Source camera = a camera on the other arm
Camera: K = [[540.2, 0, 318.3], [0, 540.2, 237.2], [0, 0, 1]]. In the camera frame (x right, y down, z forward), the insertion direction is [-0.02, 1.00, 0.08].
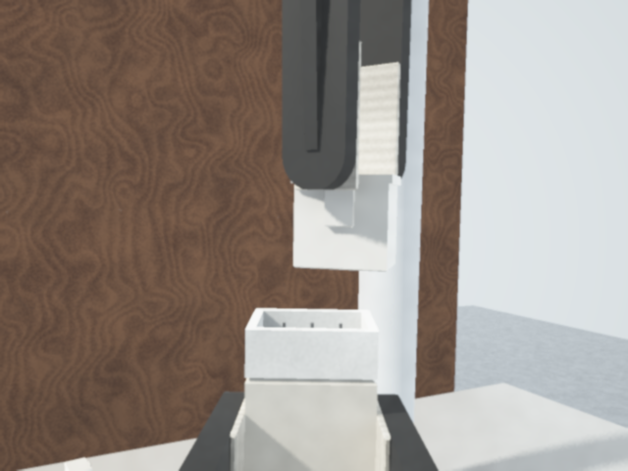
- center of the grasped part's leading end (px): (346, 265)
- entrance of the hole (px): (312, 319)
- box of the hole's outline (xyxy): [255, 310, 368, 329]
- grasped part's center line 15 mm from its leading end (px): (347, 201)
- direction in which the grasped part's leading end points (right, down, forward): [-0.02, 1.00, 0.07]
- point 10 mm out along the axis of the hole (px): (313, 271)
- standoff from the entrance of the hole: 9 mm
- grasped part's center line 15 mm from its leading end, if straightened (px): (347, 201)
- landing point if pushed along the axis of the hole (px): (345, 305)

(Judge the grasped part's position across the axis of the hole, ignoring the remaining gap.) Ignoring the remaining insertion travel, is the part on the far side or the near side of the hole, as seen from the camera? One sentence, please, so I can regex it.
It is on the far side.

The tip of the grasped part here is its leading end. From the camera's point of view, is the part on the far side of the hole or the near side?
The far side

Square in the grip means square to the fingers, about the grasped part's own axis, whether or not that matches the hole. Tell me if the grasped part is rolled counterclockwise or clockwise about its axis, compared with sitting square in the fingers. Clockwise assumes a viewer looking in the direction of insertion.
counterclockwise

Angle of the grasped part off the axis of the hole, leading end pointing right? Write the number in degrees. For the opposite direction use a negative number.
+0.1

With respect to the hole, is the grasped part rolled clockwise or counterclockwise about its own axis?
clockwise

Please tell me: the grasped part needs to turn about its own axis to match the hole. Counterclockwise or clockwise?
counterclockwise

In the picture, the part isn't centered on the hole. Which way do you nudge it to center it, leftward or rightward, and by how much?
Leftward, 7 mm

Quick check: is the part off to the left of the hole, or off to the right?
It's off to the right.

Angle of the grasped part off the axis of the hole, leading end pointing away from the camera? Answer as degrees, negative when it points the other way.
-0.5
